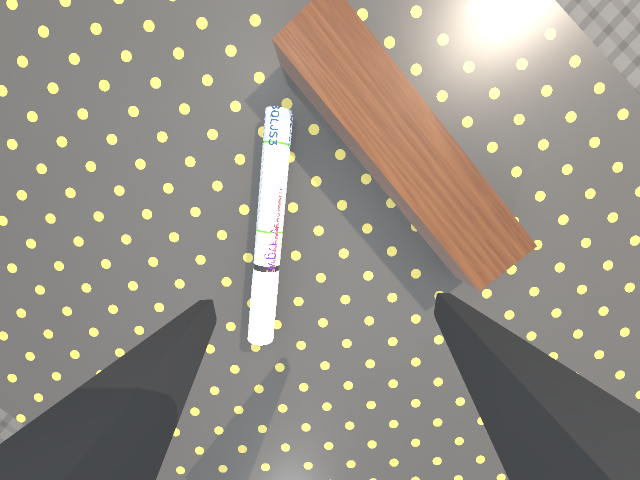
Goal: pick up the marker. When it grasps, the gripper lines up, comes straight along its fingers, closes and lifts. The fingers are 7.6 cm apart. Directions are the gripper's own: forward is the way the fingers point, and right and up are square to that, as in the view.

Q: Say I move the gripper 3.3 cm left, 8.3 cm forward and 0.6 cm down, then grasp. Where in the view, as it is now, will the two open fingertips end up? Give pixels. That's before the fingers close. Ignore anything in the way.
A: (207, 237) and (330, 233)

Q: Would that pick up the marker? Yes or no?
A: Yes

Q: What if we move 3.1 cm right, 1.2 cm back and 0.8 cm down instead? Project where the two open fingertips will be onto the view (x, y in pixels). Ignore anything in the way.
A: (302, 350) and (543, 344)

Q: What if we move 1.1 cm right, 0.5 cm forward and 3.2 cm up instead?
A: (237, 217) and (477, 209)
